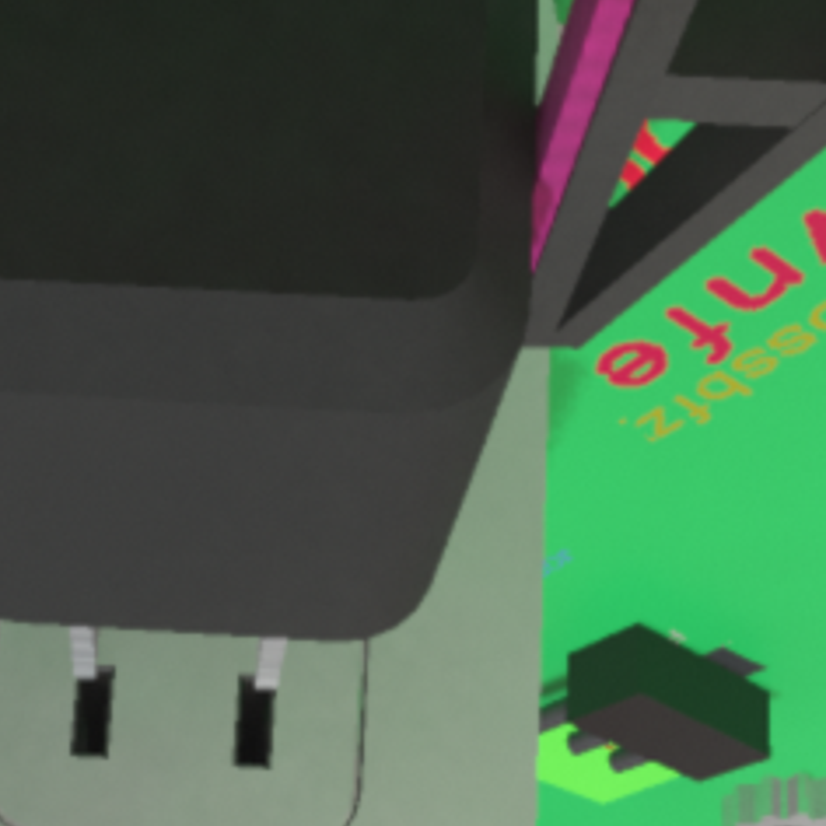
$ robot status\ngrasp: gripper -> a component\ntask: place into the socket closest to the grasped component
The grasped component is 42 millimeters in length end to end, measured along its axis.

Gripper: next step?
It's lined up and straight, so slide it straight in.
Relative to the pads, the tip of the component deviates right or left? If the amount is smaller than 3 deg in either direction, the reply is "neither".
neither
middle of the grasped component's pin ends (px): [183, 577]
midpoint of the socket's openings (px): [178, 655]
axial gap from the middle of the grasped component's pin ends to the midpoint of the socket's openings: 11.0 mm
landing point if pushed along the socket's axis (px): [178, 652]
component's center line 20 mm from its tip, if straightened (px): [194, 388]
